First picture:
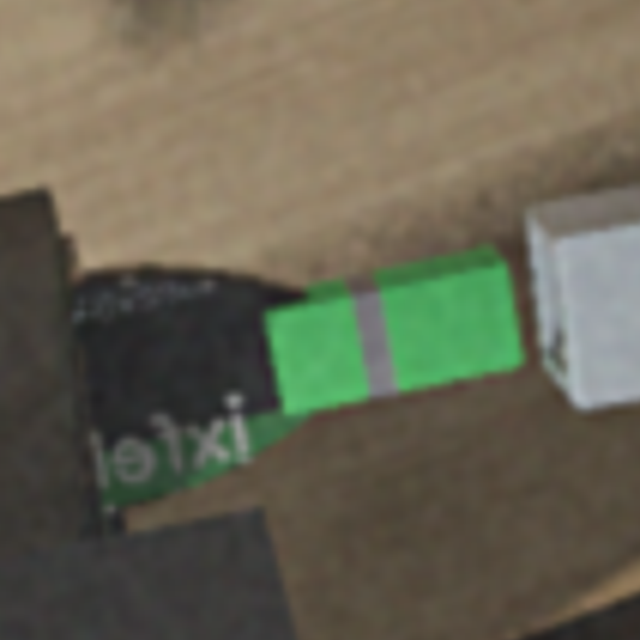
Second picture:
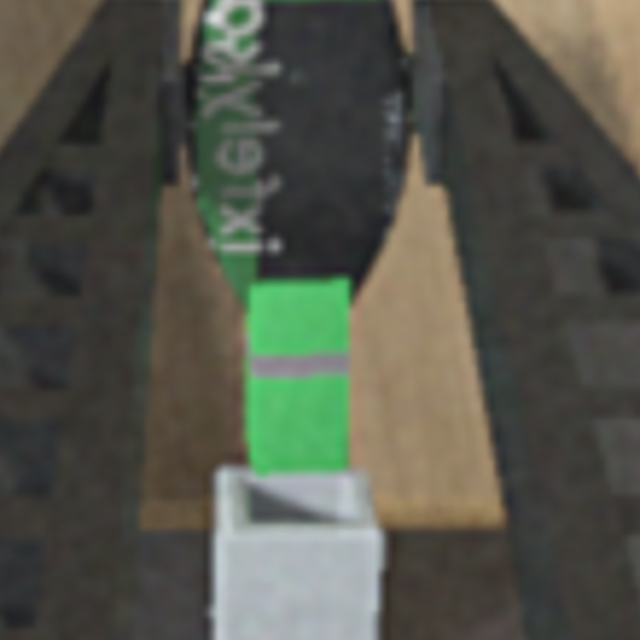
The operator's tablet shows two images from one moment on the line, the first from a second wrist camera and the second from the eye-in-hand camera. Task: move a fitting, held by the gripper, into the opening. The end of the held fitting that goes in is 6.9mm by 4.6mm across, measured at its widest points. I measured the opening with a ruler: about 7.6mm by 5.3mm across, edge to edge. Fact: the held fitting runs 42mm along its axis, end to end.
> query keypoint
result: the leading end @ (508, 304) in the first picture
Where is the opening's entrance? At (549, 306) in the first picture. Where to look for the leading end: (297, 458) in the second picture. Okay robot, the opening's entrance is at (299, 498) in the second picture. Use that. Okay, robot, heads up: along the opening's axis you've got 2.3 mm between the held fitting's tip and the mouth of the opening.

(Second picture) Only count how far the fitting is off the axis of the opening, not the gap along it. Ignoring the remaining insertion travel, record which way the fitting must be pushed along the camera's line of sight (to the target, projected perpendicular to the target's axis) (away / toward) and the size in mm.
Toward, 1.9 mm

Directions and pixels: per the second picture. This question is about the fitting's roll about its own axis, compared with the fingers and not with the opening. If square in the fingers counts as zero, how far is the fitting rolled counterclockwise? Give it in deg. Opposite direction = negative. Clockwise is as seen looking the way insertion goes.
+4

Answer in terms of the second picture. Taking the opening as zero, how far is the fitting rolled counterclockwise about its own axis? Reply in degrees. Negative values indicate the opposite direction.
0

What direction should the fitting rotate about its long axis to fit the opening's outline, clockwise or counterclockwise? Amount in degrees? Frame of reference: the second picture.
0°

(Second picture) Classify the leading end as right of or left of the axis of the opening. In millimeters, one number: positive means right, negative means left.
-0.3

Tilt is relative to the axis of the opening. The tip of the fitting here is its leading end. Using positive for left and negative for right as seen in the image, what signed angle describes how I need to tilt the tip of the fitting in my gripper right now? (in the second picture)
3°

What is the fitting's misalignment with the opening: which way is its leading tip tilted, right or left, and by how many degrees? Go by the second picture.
Right, 3 degrees
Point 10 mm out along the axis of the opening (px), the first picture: (395, 333)
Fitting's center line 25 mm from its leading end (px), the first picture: (130, 384)
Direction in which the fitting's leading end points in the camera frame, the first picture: [0.97, -0.21, -0.09]
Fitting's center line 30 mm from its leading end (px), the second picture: (298, 82)
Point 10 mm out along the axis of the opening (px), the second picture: (305, 381)
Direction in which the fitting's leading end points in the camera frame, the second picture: [0.01, 0.93, 0.37]
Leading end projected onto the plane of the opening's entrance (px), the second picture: (296, 484)
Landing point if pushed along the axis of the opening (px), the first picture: (542, 298)
